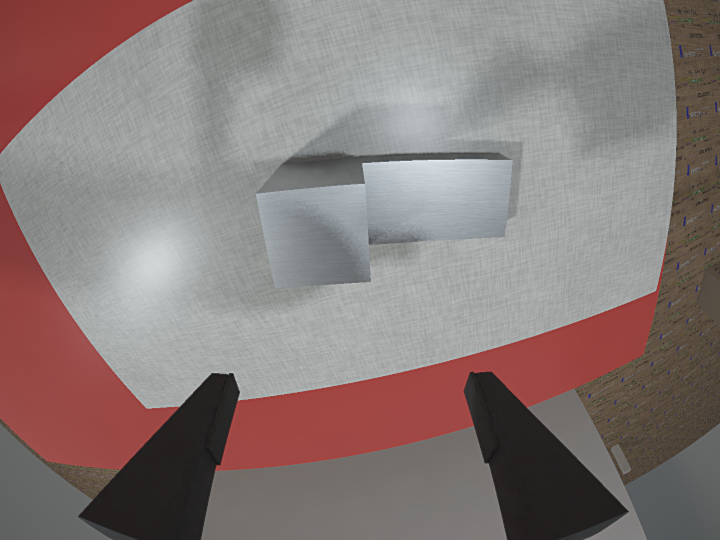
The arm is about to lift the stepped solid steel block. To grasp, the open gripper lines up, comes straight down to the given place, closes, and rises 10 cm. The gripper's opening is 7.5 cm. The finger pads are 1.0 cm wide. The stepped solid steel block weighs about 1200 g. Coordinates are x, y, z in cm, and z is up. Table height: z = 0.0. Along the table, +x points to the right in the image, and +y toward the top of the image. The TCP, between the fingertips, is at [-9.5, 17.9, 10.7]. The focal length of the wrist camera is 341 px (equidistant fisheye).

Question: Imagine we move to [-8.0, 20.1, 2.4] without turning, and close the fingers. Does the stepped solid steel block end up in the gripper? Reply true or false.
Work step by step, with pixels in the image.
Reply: Open fingertips: [304, 219] and [456, 220]
Their height above the table: 2.4 cm
Way in: a finger hits the stepped solid steel block at [296, 253].
Answer: false

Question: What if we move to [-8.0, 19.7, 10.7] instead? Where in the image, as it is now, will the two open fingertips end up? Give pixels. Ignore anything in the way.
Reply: [274, 344] and [523, 338]

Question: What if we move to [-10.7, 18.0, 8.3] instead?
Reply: [223, 331] and [420, 332]

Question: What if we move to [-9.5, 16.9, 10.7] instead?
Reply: [244, 401] and [460, 399]

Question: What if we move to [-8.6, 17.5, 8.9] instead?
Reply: [276, 352] and [476, 349]
